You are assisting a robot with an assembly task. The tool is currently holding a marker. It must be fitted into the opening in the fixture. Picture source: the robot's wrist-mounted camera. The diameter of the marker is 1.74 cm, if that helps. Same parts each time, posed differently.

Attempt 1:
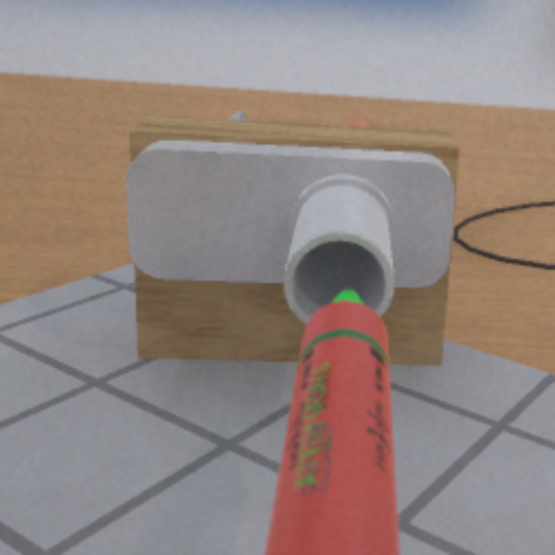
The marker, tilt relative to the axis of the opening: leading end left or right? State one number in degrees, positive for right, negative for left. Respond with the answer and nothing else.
1
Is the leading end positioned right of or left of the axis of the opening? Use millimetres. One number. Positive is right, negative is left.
2.3

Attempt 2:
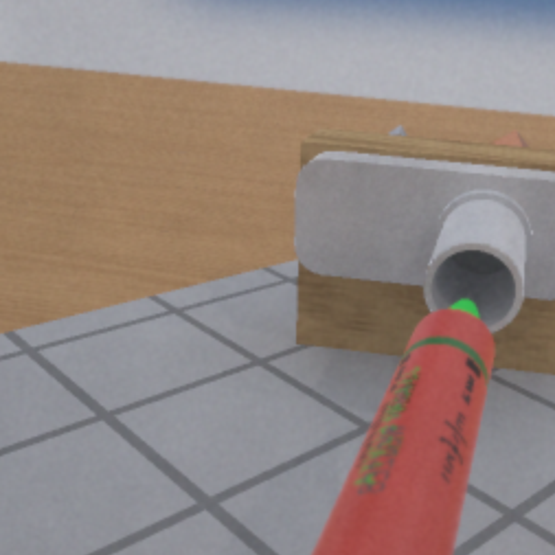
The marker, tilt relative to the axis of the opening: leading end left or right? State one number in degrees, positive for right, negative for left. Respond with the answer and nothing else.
3
